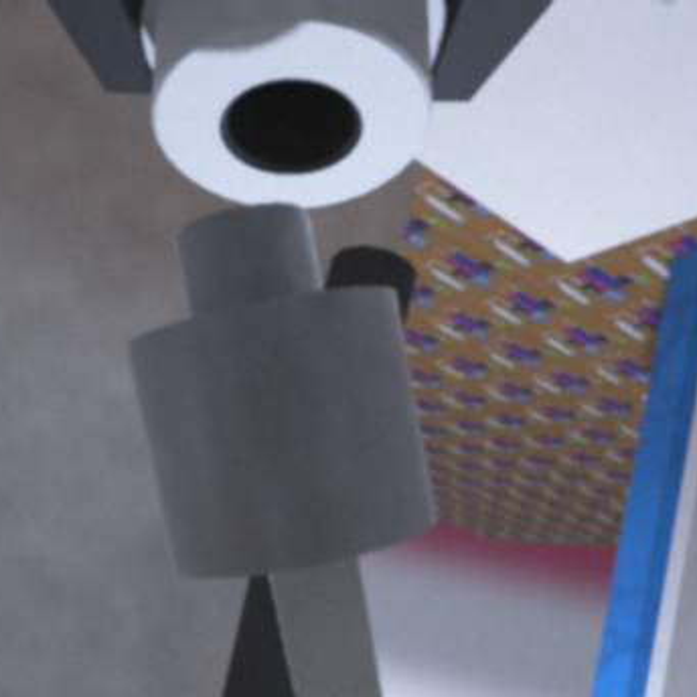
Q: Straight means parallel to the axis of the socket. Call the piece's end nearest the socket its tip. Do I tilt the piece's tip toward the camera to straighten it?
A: No.
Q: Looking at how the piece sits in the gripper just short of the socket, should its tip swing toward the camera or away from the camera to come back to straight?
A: Its tip should swing 17° away from the camera.
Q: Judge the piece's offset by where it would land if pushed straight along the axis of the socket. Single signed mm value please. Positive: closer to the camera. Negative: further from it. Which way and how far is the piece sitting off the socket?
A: 5
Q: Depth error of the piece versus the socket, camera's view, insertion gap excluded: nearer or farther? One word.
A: nearer
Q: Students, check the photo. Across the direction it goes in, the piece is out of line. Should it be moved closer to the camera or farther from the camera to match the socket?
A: Farther
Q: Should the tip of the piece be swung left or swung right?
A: It should be swung right.
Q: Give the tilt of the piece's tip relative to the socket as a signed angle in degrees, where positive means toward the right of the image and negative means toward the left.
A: -12°
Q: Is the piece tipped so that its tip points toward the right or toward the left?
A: Its tip points toward the left.
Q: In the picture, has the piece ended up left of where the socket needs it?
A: Yes
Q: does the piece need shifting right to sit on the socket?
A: yes
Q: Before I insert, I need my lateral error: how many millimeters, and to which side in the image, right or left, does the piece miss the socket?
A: 5 mm, left
